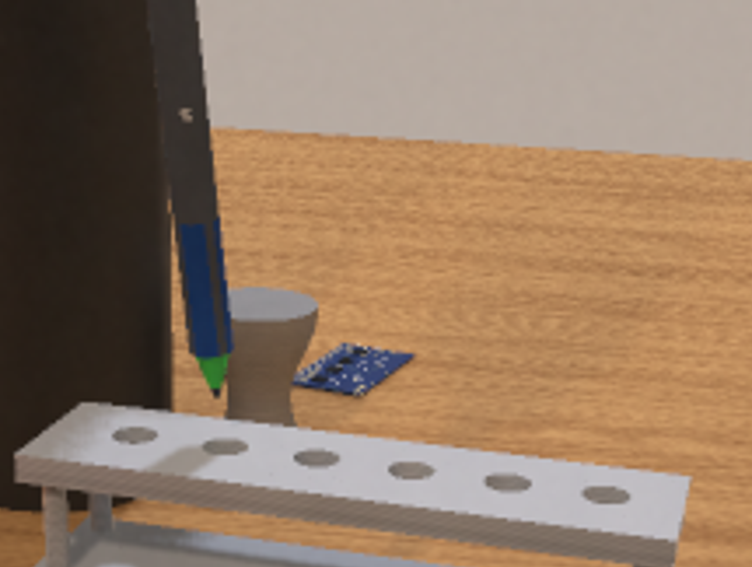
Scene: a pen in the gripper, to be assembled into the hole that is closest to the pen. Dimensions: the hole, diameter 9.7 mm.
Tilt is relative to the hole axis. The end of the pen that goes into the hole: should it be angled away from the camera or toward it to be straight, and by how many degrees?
Toward the camera, 4°
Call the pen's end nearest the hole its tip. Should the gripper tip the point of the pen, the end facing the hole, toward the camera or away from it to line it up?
Toward the camera
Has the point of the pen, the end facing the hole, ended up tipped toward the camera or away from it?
Away from it
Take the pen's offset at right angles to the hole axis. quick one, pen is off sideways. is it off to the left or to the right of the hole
to the left
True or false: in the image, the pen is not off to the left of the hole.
False
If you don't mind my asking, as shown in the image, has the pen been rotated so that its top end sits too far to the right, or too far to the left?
Its top end sits 5° too far to the left.
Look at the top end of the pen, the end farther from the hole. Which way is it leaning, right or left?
Left
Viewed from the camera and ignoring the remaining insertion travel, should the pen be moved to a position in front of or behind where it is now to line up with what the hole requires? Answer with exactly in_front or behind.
in_front
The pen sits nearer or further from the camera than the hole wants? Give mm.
Further, 4 mm.
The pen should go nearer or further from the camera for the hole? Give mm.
Nearer, 4 mm.
